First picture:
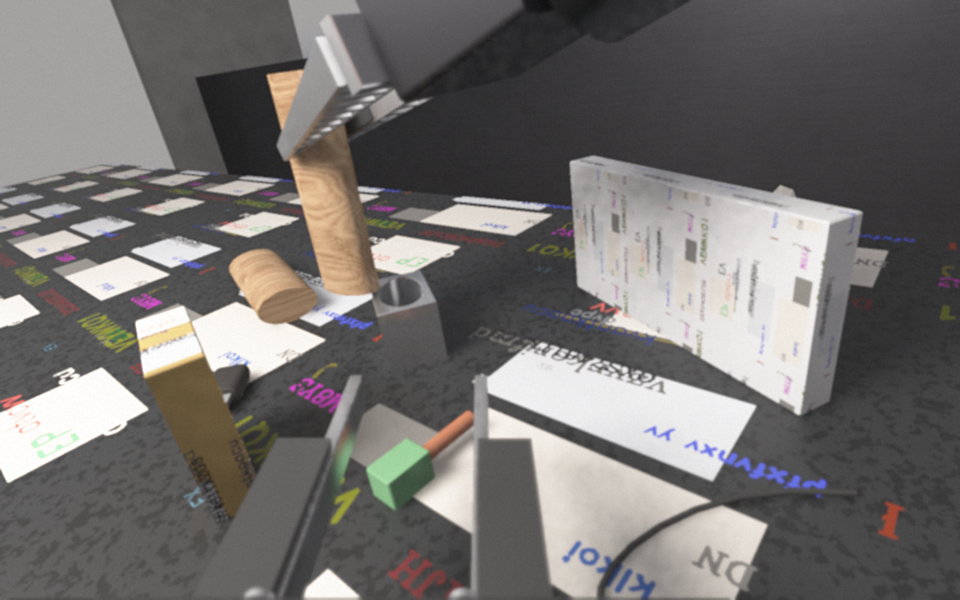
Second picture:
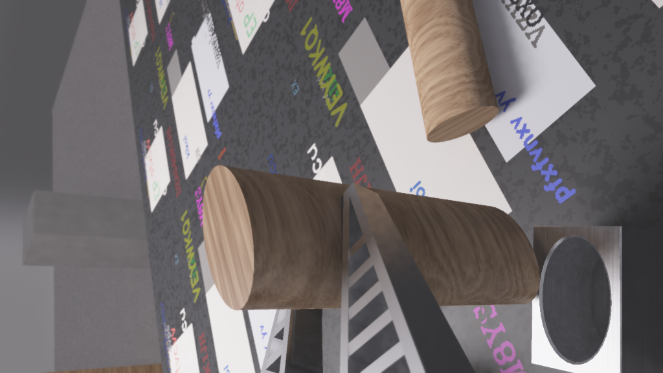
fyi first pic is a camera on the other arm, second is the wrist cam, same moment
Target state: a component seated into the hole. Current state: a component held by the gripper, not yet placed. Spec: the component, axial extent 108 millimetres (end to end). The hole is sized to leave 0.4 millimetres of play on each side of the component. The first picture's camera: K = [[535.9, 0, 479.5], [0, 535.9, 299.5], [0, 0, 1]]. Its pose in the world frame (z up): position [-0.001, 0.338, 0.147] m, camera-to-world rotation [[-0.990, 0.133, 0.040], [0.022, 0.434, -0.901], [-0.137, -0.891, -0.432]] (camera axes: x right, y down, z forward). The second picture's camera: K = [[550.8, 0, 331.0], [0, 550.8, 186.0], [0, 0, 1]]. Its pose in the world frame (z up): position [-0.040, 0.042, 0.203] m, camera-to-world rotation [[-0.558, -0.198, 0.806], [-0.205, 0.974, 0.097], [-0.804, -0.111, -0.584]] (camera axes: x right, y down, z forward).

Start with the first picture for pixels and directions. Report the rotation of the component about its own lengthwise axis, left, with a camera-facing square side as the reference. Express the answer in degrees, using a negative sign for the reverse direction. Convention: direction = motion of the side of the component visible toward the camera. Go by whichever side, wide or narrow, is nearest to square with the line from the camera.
-35
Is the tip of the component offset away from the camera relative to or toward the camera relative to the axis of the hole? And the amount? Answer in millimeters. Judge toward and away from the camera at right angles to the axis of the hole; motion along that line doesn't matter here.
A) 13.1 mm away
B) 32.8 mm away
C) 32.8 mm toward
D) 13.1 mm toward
A
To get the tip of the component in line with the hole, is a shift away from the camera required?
no
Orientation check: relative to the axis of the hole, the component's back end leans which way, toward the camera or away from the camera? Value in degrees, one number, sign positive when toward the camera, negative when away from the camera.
0
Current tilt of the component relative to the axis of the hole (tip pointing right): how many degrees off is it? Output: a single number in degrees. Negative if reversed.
-1
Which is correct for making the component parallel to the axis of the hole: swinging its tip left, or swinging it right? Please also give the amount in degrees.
right, 1°
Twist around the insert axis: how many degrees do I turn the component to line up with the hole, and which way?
36°, clockwise
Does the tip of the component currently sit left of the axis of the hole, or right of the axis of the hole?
left
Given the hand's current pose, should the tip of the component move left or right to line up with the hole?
right
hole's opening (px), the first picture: x=400, y=290
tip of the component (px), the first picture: x=351, y=285
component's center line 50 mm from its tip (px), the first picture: x=329, y=195
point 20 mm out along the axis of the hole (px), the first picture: x=392, y=255
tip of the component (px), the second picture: x=503, y=253
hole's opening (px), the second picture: x=573, y=298
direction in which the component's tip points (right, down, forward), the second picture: [0.79, 0.12, 0.60]
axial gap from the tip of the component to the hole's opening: 3.8 mm
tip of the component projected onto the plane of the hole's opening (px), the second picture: x=509, y=253
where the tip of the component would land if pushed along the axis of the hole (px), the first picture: x=353, y=292
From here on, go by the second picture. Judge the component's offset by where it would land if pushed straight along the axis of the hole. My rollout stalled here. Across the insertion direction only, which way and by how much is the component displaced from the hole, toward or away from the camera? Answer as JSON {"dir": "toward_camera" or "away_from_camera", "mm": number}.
{"dir": "away_from_camera", "mm": 23.7}
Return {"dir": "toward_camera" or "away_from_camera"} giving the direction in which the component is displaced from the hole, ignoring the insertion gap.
{"dir": "away_from_camera"}
